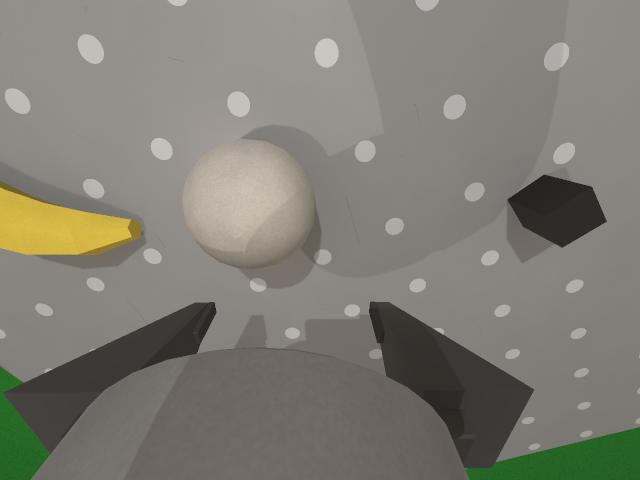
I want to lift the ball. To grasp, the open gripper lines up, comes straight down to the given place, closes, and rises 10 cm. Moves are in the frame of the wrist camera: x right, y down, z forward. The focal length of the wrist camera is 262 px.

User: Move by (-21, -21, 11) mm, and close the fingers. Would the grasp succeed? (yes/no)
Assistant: no

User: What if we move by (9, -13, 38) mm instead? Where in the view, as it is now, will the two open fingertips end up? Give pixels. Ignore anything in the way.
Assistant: (258, 265) and (371, 265)

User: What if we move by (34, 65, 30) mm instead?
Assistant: (302, 414) and (422, 413)
